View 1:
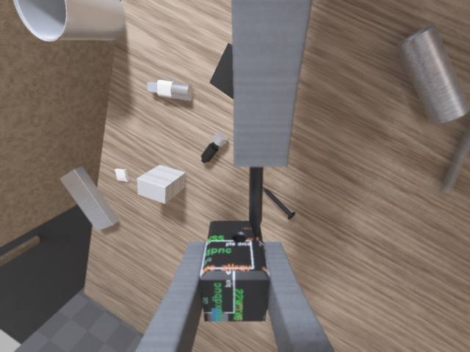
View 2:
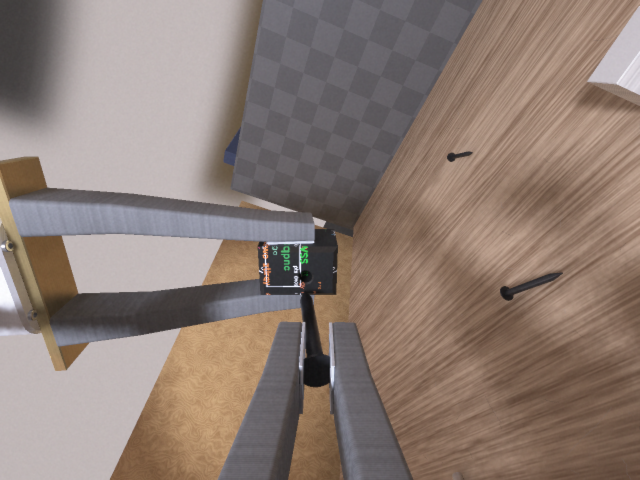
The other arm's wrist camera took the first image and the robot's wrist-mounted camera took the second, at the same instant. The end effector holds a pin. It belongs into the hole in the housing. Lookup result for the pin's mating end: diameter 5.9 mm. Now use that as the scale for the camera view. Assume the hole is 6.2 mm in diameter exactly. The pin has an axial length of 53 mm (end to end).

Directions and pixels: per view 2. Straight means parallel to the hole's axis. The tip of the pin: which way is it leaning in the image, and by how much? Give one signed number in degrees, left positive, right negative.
5°
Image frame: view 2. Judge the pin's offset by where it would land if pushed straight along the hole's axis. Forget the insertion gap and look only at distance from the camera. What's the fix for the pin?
Move it toward the camera.
